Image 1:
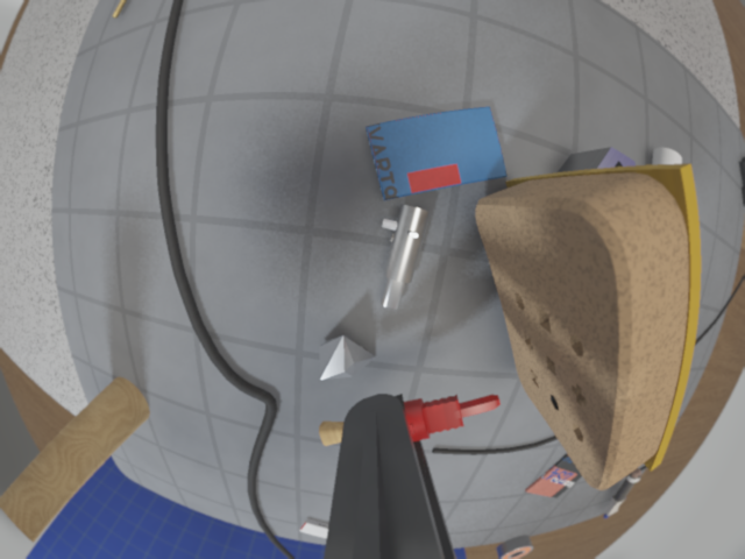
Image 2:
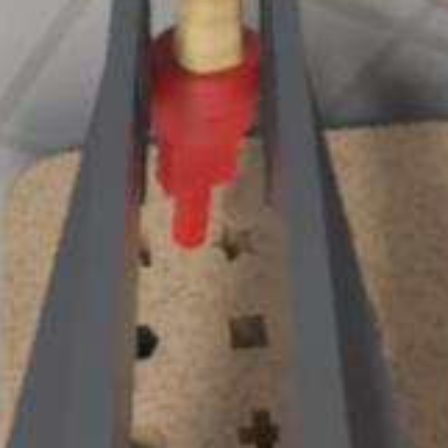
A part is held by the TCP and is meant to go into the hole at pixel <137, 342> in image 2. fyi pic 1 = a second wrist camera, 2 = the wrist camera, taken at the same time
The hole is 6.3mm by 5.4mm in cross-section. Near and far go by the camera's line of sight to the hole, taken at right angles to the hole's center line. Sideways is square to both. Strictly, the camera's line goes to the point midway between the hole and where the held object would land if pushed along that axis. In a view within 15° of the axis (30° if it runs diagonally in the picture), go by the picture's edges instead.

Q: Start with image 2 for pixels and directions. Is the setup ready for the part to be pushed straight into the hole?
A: No. Tilt the part's back end 5° left and 6° to the near side, pivoting on its tip. Roll it 17° clockwise, as seen from its back end. Move the part 8 mm left and 5 mm to the near side. Then slide it straight in.
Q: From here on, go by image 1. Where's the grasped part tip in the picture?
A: (499, 400)
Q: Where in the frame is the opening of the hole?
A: (554, 402)
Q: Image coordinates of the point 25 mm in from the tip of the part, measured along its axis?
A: (420, 419)
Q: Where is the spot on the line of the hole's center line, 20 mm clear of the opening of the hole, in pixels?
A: (498, 429)
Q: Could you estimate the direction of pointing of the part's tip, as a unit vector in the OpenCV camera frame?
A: [0.94, -0.27, -0.19]
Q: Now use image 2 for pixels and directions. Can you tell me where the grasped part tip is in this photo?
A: (189, 241)
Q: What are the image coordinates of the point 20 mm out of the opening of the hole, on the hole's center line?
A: (131, 260)
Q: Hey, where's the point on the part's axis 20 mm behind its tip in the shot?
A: (199, 133)
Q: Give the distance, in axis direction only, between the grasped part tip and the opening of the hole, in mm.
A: 17 mm
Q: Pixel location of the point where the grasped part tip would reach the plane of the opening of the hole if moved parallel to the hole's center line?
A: (190, 309)
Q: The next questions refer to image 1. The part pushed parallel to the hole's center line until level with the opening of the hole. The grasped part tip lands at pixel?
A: (546, 377)
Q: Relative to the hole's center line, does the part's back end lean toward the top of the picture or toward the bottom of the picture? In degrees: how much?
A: up, 8°
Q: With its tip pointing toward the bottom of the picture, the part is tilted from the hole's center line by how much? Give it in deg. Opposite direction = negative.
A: 8
